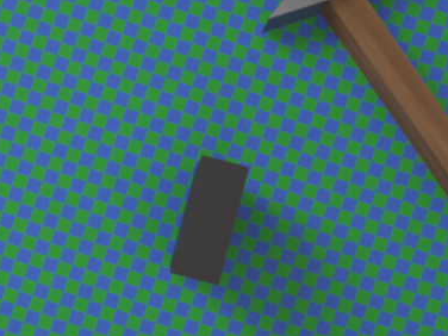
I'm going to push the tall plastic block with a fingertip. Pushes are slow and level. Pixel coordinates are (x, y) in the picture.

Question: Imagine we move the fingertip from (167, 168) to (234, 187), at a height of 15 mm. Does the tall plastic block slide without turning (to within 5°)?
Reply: No.
